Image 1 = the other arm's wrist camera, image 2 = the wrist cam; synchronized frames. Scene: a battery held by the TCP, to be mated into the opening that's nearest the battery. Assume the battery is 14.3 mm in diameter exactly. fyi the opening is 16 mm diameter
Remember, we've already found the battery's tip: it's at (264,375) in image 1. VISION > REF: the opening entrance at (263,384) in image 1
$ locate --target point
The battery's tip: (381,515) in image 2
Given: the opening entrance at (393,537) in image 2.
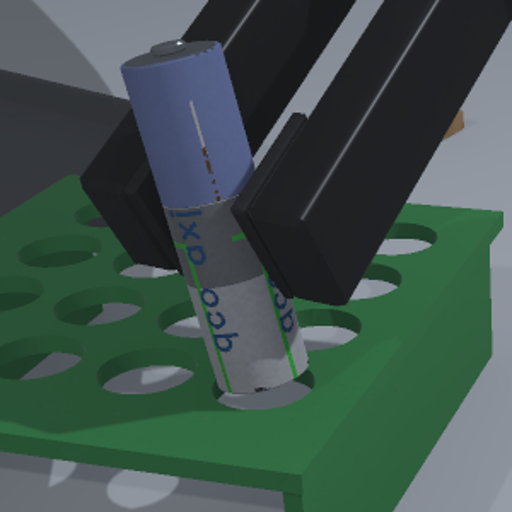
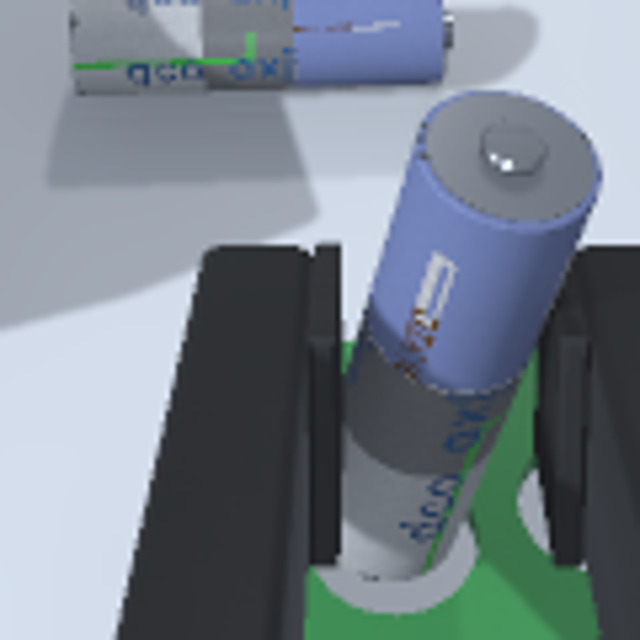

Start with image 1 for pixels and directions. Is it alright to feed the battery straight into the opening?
No. Swing the battery's top 9° right and 6° to the near side, pivoting on its tip. Shift the battery 1.4 mm to the far side. Then guide it straight in.
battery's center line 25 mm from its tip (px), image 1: (219,222)
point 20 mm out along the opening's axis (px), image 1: (249,266)
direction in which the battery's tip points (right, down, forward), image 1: [0.20, 0.89, 0.41]
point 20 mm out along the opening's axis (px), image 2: (395,414)
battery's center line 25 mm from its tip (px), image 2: (439,355)
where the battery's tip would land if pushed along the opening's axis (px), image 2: (381,529)
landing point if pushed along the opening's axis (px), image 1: (265,388)

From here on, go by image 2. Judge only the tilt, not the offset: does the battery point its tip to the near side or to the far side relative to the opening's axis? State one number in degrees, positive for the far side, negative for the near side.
-1
